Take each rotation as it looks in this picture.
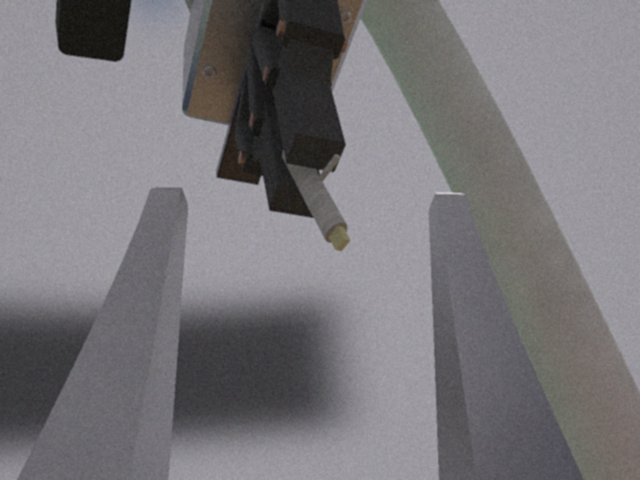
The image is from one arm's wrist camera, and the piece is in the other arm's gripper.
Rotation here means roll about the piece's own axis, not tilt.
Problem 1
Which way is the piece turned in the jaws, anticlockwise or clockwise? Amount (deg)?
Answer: 16 deg clockwise
